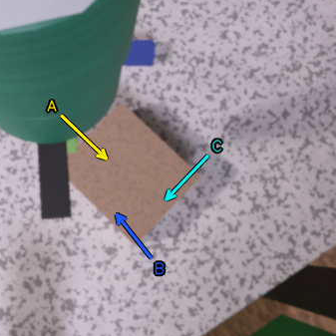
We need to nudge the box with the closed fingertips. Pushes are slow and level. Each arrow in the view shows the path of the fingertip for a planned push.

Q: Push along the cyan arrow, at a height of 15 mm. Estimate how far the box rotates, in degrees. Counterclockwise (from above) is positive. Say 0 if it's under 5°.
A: -30
